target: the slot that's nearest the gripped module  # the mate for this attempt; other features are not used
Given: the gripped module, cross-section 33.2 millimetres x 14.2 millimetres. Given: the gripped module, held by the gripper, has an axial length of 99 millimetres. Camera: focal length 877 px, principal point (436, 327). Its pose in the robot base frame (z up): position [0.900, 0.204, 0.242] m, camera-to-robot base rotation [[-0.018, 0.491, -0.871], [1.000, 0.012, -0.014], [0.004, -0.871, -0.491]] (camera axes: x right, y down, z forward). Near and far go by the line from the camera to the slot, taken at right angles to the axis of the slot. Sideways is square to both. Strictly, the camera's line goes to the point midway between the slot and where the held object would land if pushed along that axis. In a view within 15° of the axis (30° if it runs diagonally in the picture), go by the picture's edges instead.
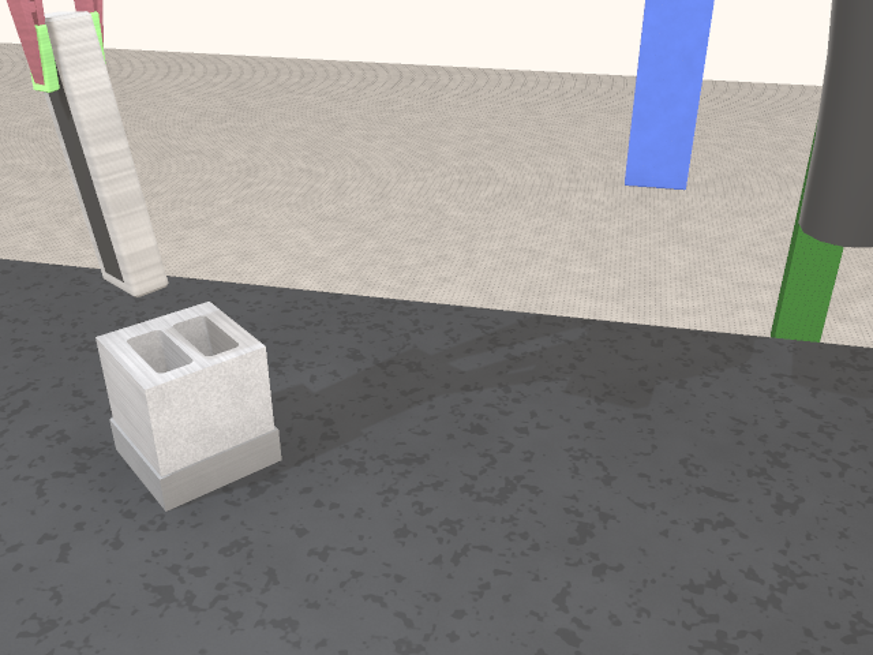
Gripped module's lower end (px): (136, 283)
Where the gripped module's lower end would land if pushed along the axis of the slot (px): (148, 352)
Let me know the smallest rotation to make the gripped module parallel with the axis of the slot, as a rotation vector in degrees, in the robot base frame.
[-8, 4, 0]
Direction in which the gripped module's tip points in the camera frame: [0.13, 0.89, 0.43]
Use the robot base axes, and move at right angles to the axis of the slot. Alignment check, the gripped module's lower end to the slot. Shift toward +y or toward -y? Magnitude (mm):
3.9 mm +y
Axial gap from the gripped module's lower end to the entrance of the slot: 31.2 mm
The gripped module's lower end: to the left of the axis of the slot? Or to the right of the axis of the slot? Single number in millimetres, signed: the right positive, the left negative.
-4.1
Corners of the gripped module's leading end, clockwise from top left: (106, 279), (135, 269), (167, 286), (137, 297)
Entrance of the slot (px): (159, 350)
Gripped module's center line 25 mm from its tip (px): (117, 222)
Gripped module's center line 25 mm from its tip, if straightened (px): (125, 223)
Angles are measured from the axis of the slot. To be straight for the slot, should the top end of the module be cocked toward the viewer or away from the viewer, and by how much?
Toward the viewer, 6.2°
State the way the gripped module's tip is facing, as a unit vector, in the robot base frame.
[0.06, 0.14, -0.99]
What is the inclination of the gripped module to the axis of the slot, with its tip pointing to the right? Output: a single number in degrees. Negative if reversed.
6.0
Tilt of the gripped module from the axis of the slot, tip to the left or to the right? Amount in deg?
6.0° right
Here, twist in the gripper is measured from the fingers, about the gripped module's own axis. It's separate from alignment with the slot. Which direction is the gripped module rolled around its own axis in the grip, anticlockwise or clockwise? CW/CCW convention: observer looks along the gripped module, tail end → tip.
Clockwise
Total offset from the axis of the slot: 4.1 mm
